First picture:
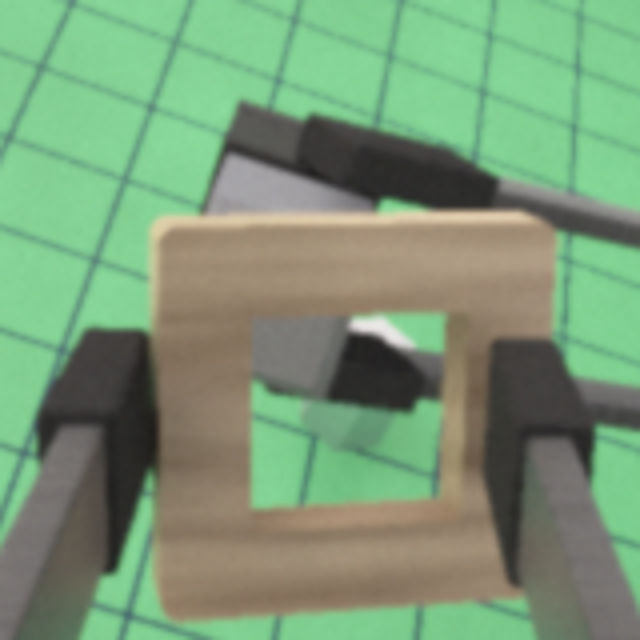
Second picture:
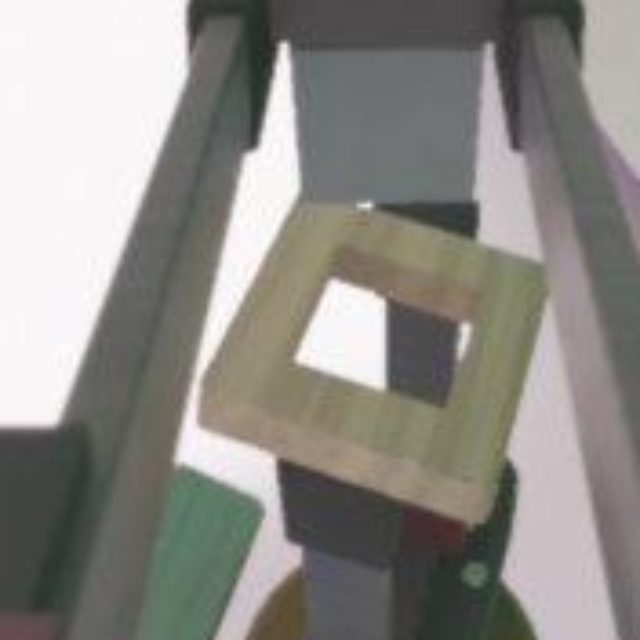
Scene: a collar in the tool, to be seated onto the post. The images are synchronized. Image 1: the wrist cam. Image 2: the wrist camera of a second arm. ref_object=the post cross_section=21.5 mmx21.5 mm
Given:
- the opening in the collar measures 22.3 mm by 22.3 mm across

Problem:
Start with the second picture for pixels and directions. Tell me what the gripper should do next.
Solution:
Swing the collar's tail end 8 degrees right and 11 degrees farther from the camera, pivoting on its leading end. Turn it 17 degrees clockwise, as seen from its tail end. Shift the collar 9.7 mm farther from the camera. Then guide it straight on.
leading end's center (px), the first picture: [342, 403]
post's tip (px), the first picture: [267, 304]
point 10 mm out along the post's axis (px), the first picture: [264, 327]
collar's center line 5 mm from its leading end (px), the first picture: [353, 415]
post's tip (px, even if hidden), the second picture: [387, 142]
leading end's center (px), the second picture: [388, 322]
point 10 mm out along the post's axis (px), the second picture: [387, 187]
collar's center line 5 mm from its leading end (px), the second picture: [383, 346]
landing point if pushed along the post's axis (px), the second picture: [388, 204]
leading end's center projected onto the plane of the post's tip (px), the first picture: [341, 329]
